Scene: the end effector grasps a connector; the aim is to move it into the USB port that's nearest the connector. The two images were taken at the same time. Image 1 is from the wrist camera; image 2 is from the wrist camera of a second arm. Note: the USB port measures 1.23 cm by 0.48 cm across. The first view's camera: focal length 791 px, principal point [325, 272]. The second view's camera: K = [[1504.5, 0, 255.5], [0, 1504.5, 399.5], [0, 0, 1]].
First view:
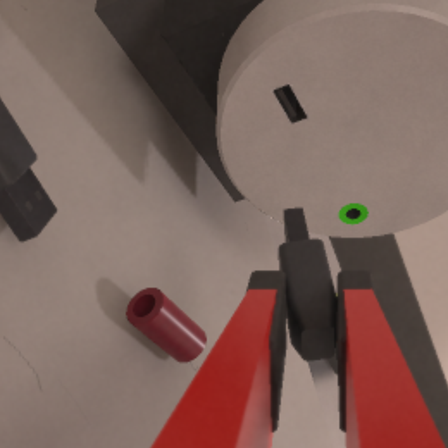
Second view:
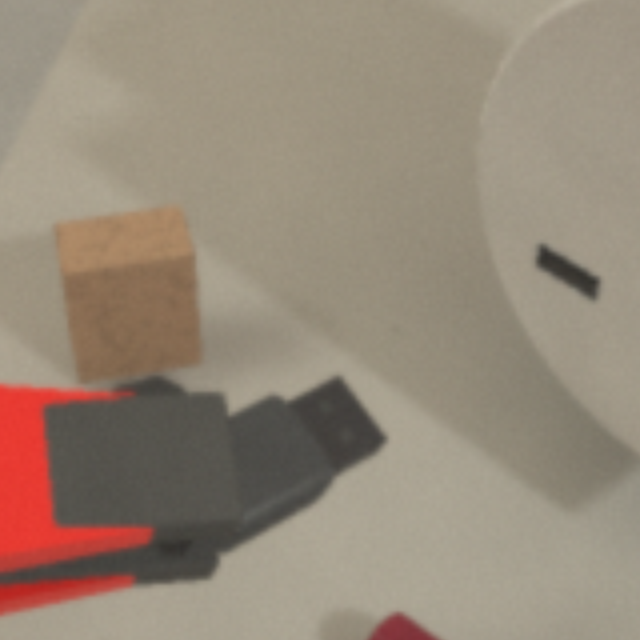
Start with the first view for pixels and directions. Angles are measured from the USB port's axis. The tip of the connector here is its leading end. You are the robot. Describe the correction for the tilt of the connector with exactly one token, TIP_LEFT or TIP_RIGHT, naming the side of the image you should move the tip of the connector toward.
TIP_RIGHT
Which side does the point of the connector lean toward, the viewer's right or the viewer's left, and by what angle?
The viewer's left, 5.9°
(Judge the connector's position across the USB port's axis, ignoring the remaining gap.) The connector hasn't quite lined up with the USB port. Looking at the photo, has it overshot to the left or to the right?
It has overshot to the left.
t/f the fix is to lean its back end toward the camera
false
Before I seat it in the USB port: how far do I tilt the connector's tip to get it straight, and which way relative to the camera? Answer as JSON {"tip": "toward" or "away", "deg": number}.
{"tip": "toward", "deg": 3.6}
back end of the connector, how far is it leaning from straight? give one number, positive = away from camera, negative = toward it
-3.6°
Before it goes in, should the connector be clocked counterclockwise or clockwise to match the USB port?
counterclockwise
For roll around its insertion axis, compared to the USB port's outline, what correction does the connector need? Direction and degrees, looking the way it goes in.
Counterclockwise 22.8°
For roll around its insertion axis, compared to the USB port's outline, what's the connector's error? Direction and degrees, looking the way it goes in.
Clockwise 22.8°
